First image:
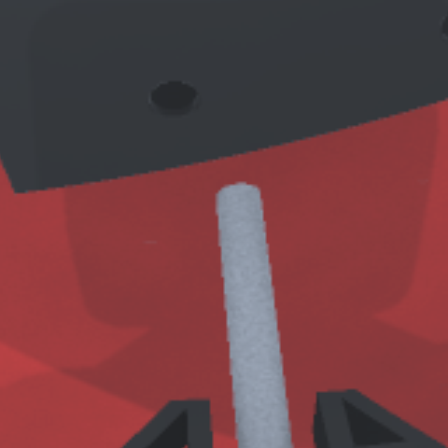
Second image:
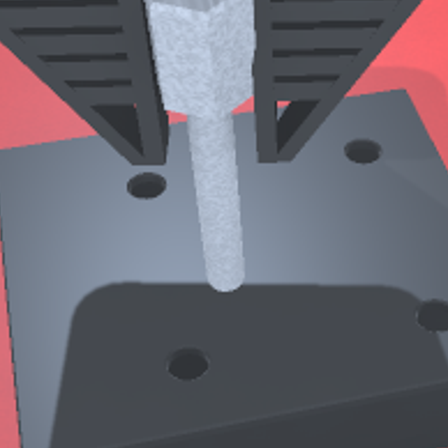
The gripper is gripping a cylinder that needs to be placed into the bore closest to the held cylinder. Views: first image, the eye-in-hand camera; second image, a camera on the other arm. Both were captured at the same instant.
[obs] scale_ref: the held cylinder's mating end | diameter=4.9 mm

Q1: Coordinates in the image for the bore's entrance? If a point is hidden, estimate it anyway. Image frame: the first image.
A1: (174, 100)

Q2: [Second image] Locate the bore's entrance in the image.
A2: (187, 362)

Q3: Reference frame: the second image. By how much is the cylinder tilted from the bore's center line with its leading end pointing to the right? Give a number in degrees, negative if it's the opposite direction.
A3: +1

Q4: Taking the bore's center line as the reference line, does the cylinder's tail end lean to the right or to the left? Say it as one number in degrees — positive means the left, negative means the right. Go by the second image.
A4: +1

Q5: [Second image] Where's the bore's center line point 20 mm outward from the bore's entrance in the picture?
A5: (177, 266)

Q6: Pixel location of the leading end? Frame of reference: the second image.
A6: (225, 275)

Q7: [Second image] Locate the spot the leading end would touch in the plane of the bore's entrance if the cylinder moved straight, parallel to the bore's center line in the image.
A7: (231, 363)

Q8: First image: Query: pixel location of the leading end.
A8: (238, 195)

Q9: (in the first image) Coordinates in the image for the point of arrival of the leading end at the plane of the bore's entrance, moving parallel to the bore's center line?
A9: (224, 100)

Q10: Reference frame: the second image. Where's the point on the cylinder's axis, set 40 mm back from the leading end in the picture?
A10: (204, 62)

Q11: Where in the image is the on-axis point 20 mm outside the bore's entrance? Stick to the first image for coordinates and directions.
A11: (182, 206)

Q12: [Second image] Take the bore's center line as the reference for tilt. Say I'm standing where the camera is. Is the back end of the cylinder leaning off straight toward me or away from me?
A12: Toward

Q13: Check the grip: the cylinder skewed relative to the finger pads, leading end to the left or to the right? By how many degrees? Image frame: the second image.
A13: left, 1 degree

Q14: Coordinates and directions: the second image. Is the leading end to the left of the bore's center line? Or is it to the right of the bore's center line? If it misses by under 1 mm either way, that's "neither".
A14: right

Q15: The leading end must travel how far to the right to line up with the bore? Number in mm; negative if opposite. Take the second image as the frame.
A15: -6.2

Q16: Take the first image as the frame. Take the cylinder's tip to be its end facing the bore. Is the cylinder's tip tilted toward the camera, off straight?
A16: Yes.

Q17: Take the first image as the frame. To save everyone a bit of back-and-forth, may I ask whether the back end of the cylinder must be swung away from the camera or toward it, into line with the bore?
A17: Toward
